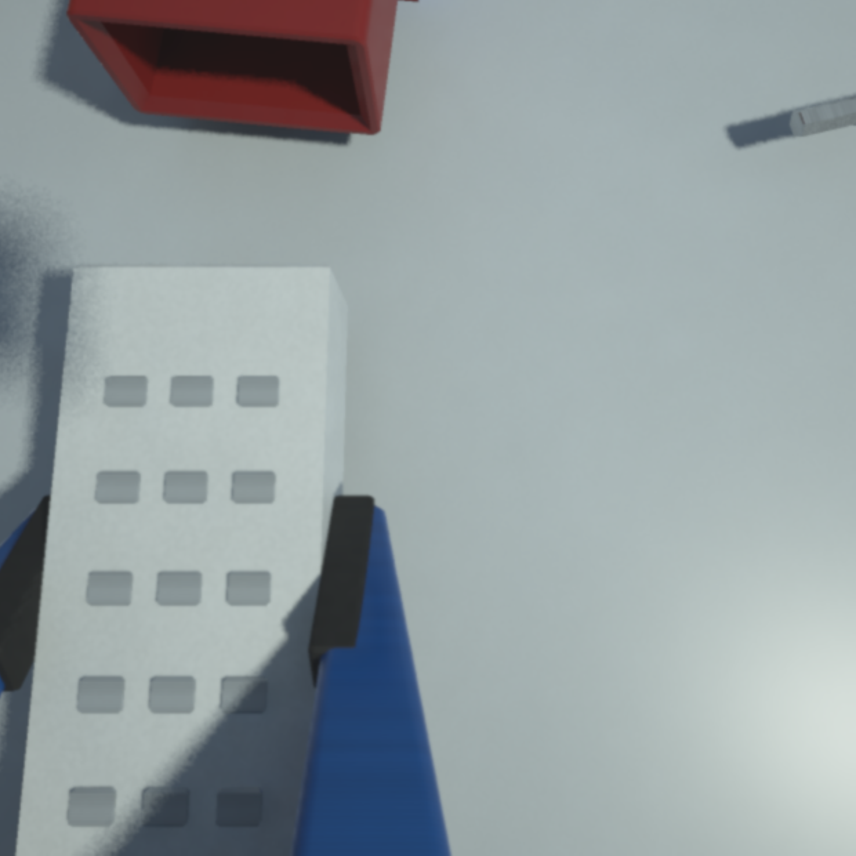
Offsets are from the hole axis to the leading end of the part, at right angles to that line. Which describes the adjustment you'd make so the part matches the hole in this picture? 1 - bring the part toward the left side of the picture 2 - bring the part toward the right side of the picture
1

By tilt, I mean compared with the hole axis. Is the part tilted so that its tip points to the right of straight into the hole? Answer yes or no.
no

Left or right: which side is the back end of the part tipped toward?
Right

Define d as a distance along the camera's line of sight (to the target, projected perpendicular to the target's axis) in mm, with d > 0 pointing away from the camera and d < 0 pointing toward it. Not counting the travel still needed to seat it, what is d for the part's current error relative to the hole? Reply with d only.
1
